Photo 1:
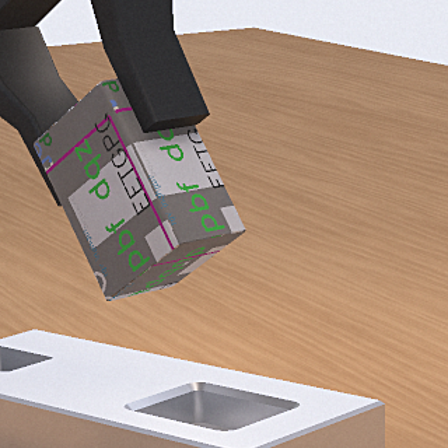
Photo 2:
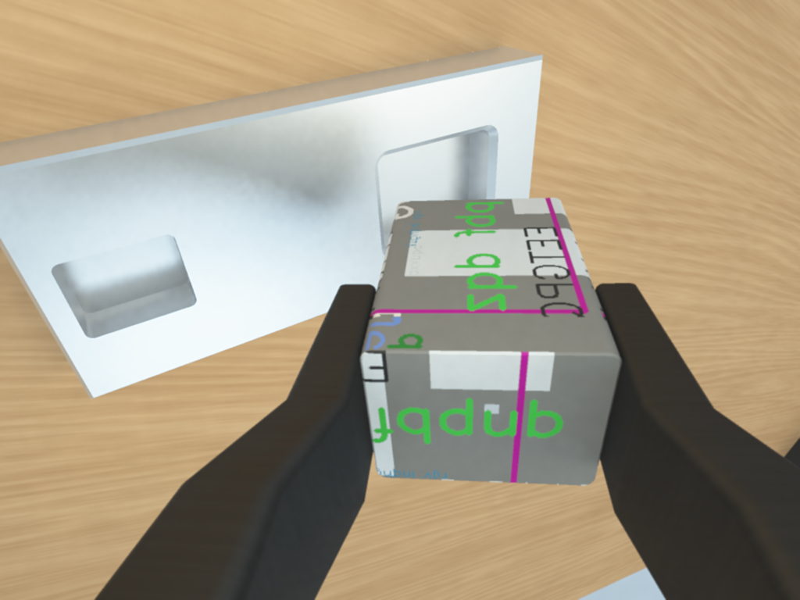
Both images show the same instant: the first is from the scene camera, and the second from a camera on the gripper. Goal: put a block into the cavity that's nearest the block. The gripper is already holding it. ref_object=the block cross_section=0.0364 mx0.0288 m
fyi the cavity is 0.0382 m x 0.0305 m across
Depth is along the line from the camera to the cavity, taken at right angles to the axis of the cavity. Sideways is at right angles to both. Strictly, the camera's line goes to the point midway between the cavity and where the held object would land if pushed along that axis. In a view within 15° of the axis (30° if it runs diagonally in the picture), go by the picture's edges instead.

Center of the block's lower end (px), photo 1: [176, 266]
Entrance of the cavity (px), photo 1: [211, 405]
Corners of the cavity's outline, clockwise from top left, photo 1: [126, 406], [197, 382], [296, 404], [226, 430]
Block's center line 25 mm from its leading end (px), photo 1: [139, 190]
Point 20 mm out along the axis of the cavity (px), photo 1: [209, 338]
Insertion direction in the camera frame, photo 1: [0.05, 0.95, 0.31]
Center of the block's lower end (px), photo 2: [476, 255]
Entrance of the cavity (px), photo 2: [440, 193]
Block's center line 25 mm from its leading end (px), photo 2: [479, 318]
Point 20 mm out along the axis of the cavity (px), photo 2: [479, 218]
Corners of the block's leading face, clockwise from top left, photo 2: [395, 200], [562, 196], [550, 305], [403, 305]
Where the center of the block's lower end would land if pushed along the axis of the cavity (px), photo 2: [397, 197]
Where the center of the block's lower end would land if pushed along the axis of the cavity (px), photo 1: [180, 395]

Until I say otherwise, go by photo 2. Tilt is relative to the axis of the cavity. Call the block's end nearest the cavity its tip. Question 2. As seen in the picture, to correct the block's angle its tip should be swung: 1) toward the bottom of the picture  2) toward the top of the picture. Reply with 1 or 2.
1

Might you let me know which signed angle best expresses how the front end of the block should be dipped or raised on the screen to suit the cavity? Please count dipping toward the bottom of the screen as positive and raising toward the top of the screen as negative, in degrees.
+21.3°

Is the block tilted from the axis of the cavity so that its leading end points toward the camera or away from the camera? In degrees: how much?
Away, 27.9°

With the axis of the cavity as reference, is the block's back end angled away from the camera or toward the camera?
Toward

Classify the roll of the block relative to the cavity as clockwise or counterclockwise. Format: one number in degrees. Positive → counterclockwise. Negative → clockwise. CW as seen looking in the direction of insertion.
0.1

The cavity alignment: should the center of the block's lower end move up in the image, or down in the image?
Up

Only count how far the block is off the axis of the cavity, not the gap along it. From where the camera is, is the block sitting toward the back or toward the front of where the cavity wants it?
front

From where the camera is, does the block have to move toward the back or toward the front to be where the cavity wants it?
back

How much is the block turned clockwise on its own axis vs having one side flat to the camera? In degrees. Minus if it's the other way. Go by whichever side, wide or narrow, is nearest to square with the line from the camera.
3.4

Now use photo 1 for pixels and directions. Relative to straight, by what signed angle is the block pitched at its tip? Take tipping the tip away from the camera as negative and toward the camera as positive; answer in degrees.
+26.3°

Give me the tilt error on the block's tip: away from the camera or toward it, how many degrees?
Toward the camera, 26.3°
